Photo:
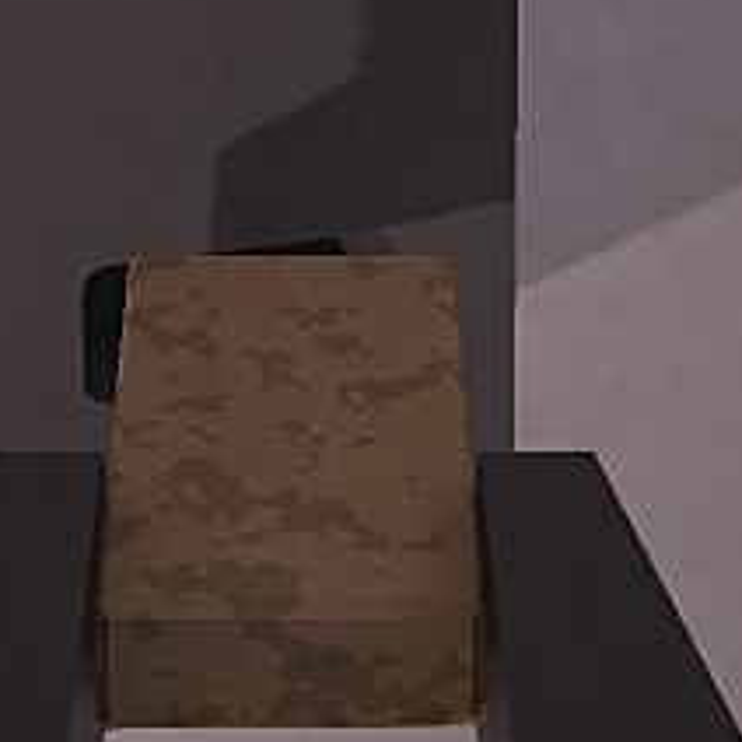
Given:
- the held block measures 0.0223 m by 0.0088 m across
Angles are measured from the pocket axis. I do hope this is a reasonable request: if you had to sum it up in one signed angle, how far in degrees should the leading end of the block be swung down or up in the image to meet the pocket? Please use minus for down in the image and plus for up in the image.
-7°

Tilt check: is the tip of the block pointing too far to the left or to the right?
right

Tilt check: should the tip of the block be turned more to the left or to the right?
left

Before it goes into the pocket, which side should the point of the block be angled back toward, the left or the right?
It should be angled back toward the left.

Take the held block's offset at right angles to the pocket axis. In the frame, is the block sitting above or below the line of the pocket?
Above

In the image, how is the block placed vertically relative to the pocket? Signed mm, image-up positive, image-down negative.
+5.4 mm

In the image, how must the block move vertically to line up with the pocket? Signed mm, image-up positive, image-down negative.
-5.4 mm
